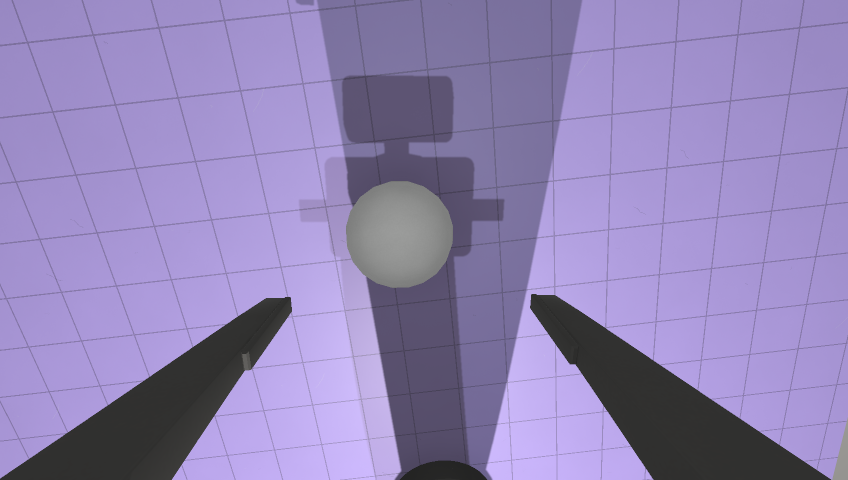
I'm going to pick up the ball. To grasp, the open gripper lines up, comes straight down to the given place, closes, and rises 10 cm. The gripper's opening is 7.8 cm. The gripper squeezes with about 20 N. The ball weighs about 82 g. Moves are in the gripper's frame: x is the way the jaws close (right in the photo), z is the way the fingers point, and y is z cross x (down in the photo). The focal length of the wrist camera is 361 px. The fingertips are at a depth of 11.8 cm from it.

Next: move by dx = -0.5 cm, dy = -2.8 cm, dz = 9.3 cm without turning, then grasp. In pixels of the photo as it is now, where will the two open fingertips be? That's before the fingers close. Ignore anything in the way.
(331, 184) and (472, 184)

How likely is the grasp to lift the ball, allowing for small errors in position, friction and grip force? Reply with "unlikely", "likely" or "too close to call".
unlikely
